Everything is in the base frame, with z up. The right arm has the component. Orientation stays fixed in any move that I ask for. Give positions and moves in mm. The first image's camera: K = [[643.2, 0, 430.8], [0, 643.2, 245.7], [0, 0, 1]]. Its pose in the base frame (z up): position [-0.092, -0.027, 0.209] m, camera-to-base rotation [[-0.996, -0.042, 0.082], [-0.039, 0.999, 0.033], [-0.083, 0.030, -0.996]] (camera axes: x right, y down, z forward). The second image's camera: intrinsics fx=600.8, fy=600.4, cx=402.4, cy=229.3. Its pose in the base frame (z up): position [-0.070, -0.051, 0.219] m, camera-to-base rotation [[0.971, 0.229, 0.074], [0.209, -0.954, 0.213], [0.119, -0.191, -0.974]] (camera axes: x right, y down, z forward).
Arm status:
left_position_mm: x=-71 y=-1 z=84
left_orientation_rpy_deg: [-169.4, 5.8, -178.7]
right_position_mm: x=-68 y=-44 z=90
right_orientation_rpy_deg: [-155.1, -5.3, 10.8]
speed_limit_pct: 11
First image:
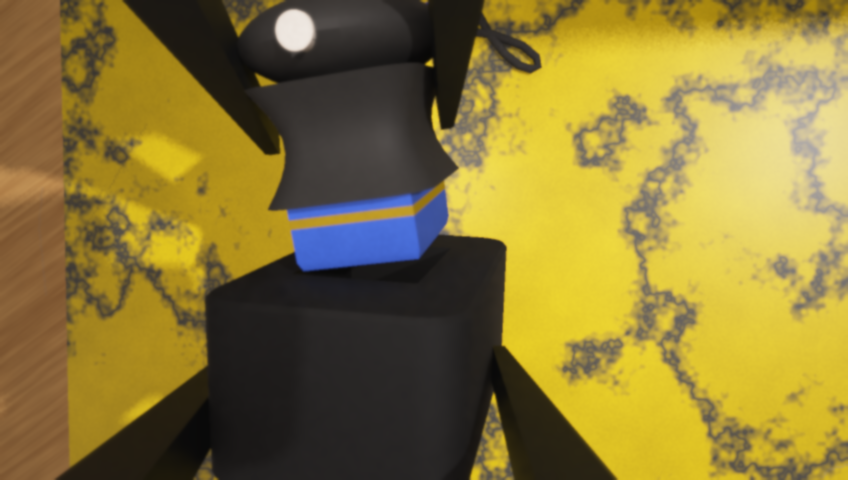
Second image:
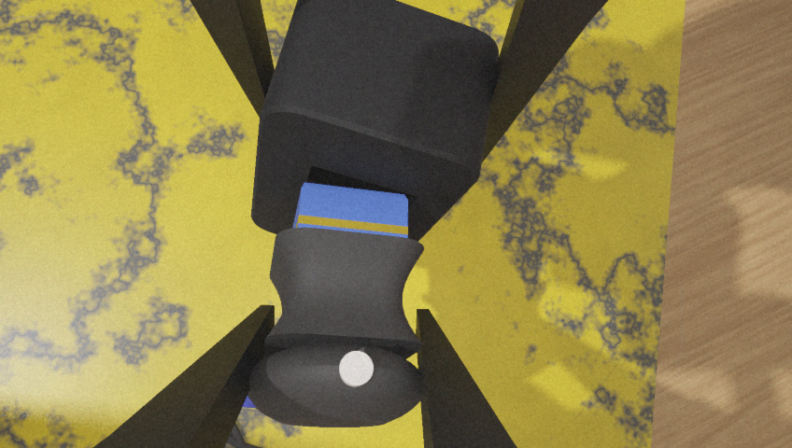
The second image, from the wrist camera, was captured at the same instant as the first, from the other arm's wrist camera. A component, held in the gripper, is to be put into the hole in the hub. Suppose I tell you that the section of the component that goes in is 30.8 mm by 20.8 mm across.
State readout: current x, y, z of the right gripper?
x=-68 y=-44 z=90
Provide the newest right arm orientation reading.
[-155.1, -5.3, 10.8]
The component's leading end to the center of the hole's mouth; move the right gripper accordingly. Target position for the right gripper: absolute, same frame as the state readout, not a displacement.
x=-67 y=-41 z=86
